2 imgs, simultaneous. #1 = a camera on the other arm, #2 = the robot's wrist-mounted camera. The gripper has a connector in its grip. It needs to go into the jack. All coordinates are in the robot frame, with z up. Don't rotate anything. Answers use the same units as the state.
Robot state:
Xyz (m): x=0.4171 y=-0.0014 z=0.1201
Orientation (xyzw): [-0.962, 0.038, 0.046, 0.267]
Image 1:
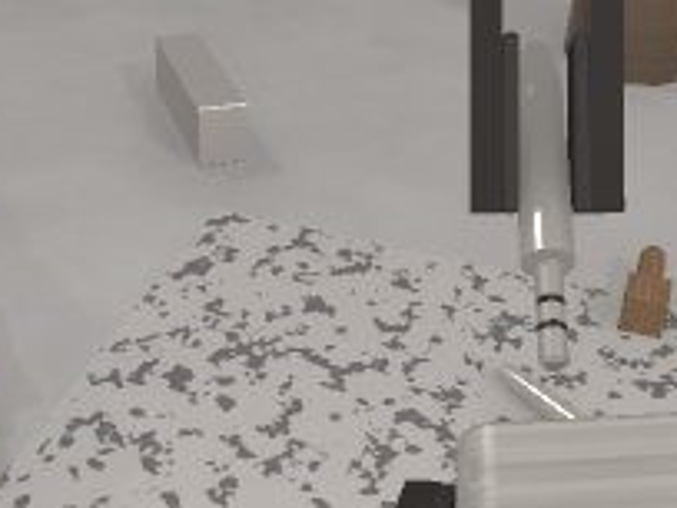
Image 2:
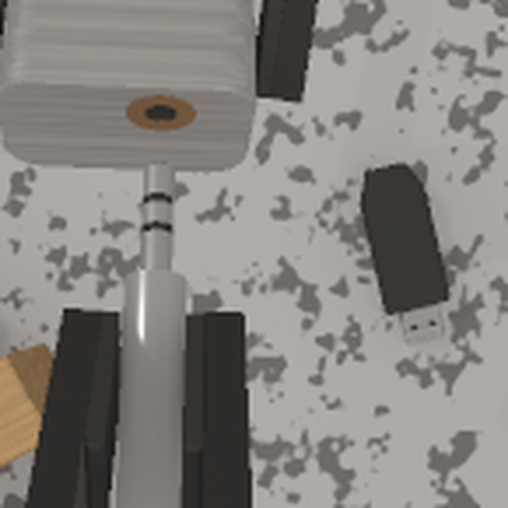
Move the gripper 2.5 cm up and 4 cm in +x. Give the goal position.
x=0.4571 y=-0.0014 z=0.1451

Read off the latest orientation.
[-0.962, 0.038, 0.046, 0.267]
